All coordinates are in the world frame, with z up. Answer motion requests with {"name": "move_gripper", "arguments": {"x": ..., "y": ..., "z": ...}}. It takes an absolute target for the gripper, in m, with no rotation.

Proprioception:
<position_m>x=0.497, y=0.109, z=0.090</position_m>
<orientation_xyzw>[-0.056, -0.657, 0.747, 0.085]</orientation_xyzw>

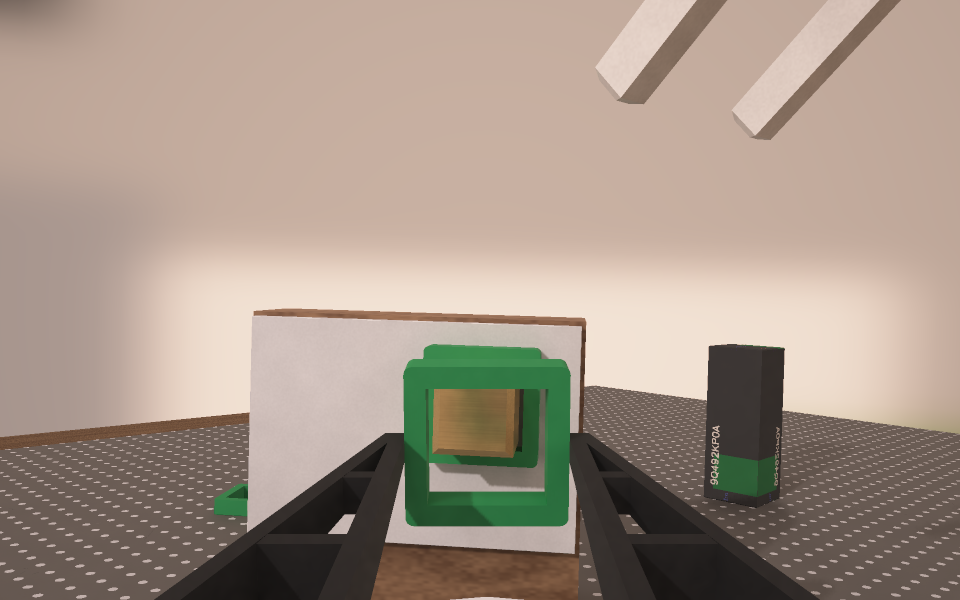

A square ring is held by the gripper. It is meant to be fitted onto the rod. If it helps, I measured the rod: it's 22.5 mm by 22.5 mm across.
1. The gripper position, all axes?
x=0.497, y=0.109, z=0.090
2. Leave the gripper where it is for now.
{"name": "move_gripper", "arguments": {"x": 0.497, "y": 0.109, "z": 0.090}}
